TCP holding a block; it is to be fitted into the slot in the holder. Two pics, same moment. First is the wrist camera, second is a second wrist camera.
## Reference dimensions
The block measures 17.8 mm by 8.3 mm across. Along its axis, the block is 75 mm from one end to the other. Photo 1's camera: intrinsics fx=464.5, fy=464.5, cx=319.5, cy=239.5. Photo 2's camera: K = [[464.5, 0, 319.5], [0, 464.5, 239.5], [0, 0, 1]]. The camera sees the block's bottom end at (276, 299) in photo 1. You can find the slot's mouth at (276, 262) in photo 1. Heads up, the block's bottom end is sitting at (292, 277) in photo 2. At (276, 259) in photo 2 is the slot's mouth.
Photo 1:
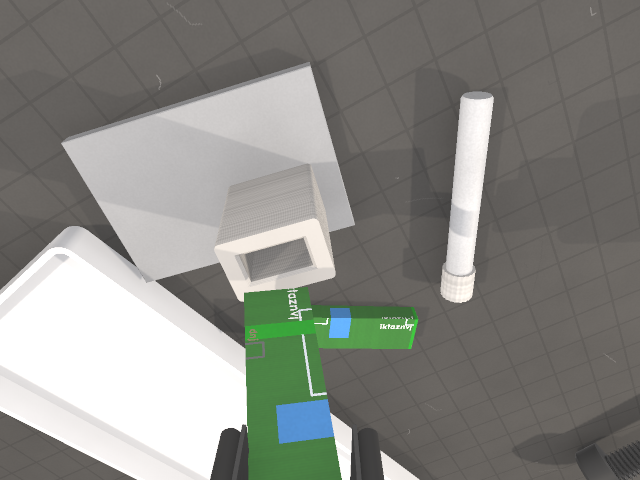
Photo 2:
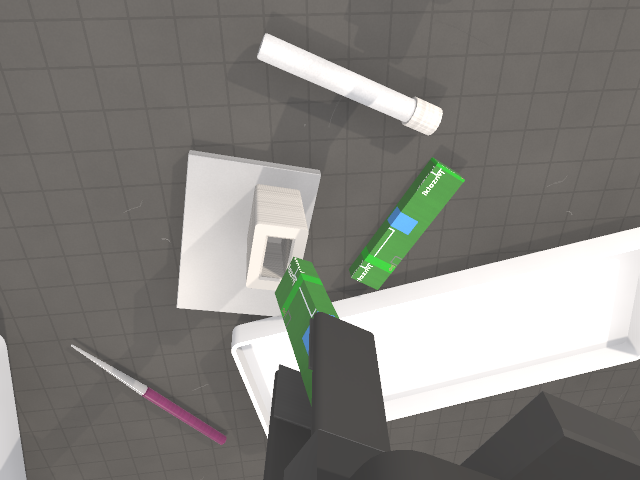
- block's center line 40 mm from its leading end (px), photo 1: (289, 430)
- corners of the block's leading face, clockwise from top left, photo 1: (243, 291), (307, 286), (307, 306), (246, 312)
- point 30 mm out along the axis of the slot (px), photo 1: (274, 333)
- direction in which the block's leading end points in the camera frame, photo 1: [-0.14, -0.62, 0.77]
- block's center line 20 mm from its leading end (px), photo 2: (304, 306)
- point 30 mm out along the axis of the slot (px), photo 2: (280, 304)
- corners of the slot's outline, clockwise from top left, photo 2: (268, 237), (292, 240), (284, 280), (260, 277)
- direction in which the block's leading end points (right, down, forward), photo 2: [-0.27, -0.47, 0.84]
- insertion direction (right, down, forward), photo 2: [-0.12, -0.50, 0.86]
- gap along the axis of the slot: 9 mm
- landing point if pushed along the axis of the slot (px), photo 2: (291, 265)
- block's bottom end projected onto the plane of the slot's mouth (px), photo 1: (277, 281)
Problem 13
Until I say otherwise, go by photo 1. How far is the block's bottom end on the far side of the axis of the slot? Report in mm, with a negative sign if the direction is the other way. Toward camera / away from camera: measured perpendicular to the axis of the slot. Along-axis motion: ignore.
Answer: 7
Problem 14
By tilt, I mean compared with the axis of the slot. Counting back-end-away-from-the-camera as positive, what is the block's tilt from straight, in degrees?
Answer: 6.8 degrees
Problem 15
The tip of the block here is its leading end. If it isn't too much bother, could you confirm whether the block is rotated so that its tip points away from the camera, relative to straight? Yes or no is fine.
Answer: No
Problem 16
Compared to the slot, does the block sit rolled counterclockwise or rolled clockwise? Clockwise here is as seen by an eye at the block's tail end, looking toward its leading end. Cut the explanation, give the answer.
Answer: clockwise
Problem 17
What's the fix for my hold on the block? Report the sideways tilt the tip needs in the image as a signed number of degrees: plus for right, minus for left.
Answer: 5.0°
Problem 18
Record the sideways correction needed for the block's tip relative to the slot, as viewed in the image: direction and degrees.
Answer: Right, 5.0°
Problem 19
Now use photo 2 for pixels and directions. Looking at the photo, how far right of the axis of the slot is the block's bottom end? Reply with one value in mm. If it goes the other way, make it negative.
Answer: 6
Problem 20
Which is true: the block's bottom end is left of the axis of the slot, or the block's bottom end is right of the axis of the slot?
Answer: right
